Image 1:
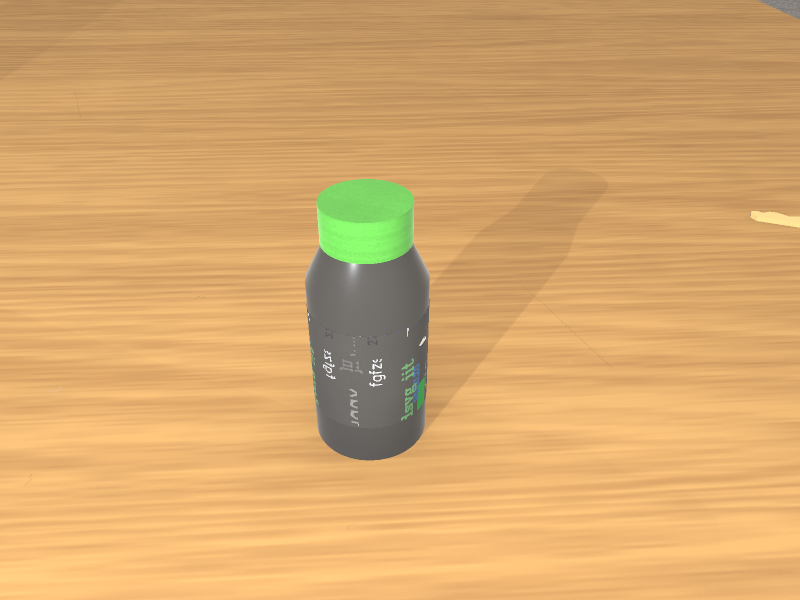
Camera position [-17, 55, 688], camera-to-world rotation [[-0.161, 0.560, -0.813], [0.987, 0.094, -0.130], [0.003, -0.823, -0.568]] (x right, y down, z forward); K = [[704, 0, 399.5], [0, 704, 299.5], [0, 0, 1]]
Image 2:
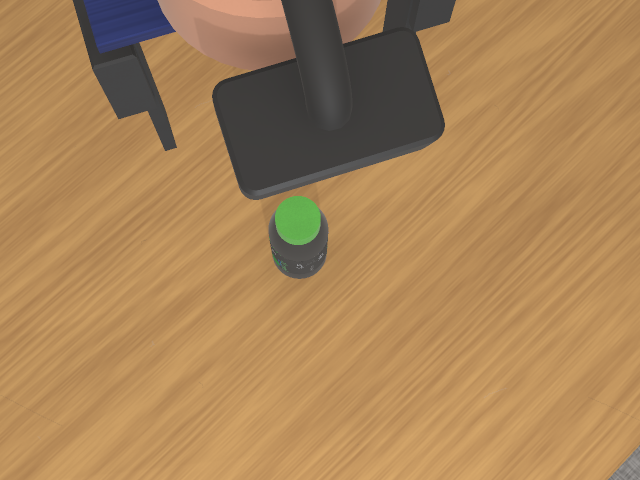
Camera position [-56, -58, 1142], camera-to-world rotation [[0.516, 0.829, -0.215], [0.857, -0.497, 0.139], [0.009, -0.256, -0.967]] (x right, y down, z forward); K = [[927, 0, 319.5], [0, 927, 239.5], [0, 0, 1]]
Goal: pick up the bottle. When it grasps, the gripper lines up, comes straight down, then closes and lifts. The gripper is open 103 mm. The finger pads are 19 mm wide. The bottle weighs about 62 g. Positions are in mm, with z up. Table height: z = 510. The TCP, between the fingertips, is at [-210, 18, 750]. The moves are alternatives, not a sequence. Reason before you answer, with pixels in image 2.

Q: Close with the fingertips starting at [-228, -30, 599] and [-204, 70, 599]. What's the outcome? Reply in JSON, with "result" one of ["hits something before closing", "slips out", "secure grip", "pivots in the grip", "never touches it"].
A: Open fingertips: [205, 211] and [364, 162]
Their height above the table: 89 mm
Way in: clear.
Between the pads: nothing. They close 2 mm short of it.
Answer: {"result": "never touches it"}

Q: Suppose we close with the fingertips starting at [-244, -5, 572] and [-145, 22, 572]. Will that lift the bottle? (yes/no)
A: Open fingertips: [231, 183] and [347, 292]
Their height above the table: 62 mm
Way in: clear.
The fingers overlap it by 25 mm from their tips.
Width at the pads: 35 mm
Once gripped, the pads press on it about 25° from head-on.
Weight: about 62 g
Center of mass: [298, 237], 7 mm horizontally from the middle of where it's gripped
The pads can hold that.
Answer: yes

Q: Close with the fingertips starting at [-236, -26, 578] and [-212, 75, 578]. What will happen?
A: Open fingertips: [209, 207] and [362, 160]
Their height above the table: 68 mm
Way in: clear.
Between the pads: nothing. They close 4 mm to the side of it.
Answer: The fingers miss it, and close on air.

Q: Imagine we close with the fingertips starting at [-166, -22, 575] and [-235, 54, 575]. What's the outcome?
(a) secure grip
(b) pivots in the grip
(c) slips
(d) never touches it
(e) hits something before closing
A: Open fingertips: [269, 297] and [317, 148]
Their height above the table: 65 mm
Way in: clear.
The fingers overlap it by 21 mm from their tips.
Width at the pads: 32 mm
Once gripped, the pads press on it about 25° from head-on.
Weight: about 62 g
Center of mass: [298, 237], 4 mm horizontally from the middle of where it's gripped
The pads can hold that.
Answer: a

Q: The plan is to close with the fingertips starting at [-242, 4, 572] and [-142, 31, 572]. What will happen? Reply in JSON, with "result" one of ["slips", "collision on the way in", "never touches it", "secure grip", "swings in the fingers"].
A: Open fingertips: [245, 179] and [361, 287]
Their height above the table: 62 mm
Way in: clear.
The fingers overlap it by 25 mm from their tips.
Width at the pads: 35 mm
Once gripped, the pads press on it about 25° from head-on.
Weight: about 62 g
Center of mass: [298, 237], 1 mm horizontally from the middle of where it's gripped
The pads can hold that.
Answer: {"result": "secure grip"}

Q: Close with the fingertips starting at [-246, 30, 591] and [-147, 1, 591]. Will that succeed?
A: Open fingertips: [275, 144] and [317, 299]
Their height above the table: 81 mm
Way in: clear.
The fingers overlap it by 6 mm from their tips.
Width at the pads: 27 mm
Once gripped, the pads press on it head-on.
Weight: about 62 g
Center of mass: [298, 237], 1 mm horizontally from the middle of where it's gripped
The pads can hold that.
Answer: Yes
